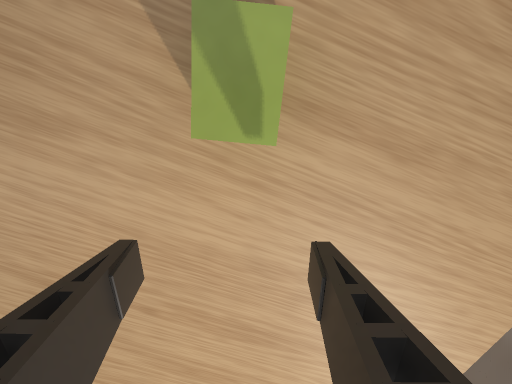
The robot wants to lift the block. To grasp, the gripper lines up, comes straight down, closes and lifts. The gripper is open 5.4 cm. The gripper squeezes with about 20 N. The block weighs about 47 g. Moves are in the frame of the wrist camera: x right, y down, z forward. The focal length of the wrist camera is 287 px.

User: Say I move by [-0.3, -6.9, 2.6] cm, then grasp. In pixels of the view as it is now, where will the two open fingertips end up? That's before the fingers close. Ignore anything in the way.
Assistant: [159, 77] and [290, 78]

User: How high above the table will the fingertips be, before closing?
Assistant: 1.4 cm

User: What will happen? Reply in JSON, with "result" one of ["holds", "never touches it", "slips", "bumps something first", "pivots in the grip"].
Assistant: {"result": "holds"}

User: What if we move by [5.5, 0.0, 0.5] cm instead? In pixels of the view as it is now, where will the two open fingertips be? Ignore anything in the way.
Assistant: [308, 256] and [468, 257]

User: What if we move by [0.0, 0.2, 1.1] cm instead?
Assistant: [153, 257] and [303, 258]
